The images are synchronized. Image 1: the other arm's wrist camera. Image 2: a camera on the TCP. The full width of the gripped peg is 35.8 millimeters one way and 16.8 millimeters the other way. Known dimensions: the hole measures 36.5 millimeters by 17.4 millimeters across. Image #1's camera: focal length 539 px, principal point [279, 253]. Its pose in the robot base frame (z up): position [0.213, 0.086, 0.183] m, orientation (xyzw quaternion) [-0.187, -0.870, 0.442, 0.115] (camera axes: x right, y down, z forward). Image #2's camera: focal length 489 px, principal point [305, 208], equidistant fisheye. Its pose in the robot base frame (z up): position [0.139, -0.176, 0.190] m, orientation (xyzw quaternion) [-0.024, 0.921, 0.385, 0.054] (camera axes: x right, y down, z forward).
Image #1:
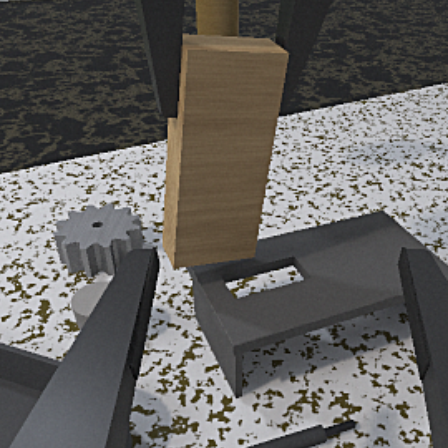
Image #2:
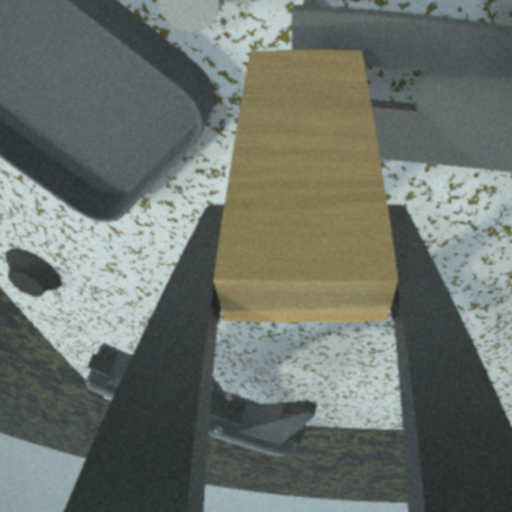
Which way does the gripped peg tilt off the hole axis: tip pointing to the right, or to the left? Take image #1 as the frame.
left

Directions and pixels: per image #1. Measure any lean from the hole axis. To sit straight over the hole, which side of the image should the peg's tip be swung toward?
Right

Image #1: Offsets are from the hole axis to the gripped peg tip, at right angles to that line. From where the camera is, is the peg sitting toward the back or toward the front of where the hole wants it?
back

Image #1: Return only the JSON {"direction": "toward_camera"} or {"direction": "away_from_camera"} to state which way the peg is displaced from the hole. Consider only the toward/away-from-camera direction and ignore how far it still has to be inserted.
{"direction": "away_from_camera"}
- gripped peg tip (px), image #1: [208, 251]
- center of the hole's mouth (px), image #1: [265, 276]
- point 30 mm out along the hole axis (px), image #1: [267, 218]
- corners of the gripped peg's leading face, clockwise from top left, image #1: [162, 245], [239, 235], [254, 257], [173, 268]
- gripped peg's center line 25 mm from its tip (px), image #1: [214, 201]
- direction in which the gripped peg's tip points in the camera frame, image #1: [-0.16, 0.81, 0.57]
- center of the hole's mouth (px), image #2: [370, 87]
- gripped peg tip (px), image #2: [305, 71]
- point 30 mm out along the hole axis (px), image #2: [369, 135]
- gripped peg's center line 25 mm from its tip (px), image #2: [305, 117]
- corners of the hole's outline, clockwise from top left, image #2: [320, 62], [423, 71], [417, 111], [320, 103]
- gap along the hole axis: 12.2 mm
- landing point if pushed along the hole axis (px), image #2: [309, 55]
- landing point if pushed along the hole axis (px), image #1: [209, 273]

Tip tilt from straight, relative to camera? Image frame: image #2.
2° toward the camera.

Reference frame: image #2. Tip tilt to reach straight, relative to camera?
2° away from the camera.
